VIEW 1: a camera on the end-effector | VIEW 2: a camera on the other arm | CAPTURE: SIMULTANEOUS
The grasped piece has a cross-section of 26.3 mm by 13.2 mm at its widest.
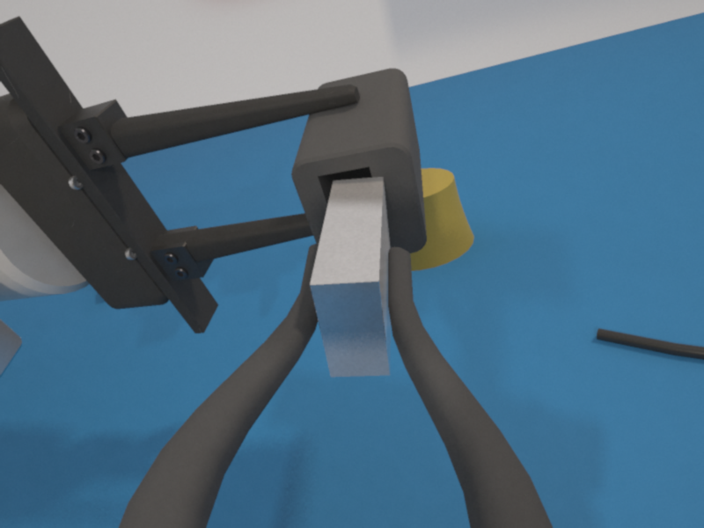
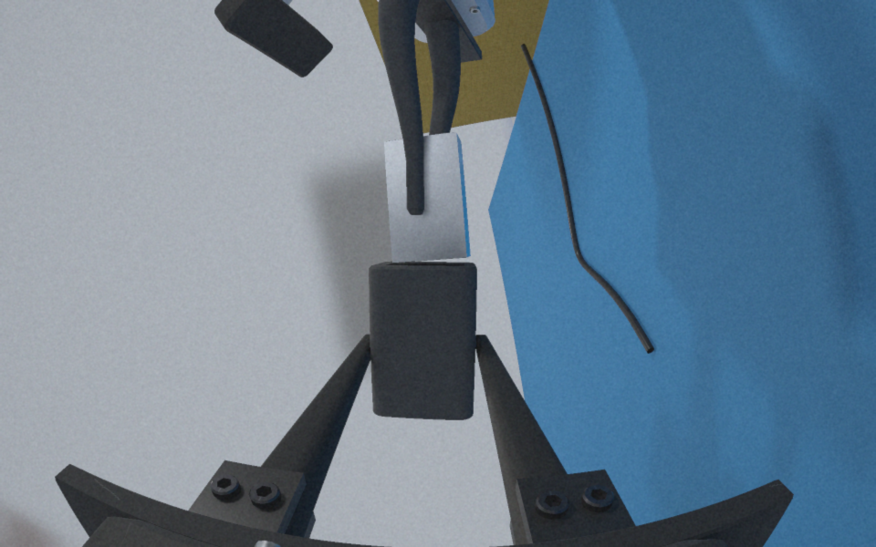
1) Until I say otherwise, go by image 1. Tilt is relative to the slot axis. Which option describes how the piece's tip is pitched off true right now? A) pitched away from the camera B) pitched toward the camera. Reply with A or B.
A

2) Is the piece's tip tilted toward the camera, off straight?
No.

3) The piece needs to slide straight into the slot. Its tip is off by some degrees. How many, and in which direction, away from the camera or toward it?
5 degrees, away from the camera.

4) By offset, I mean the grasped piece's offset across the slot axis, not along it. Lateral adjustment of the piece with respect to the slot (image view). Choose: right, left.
Left

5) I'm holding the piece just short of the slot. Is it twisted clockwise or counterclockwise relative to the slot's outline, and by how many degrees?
Clockwise, 6 degrees.

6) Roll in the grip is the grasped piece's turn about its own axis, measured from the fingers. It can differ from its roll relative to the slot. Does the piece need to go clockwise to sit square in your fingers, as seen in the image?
Yes

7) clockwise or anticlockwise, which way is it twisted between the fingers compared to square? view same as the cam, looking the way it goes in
anticlockwise

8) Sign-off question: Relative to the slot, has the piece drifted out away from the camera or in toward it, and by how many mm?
Out away from the camera, 1.4 mm
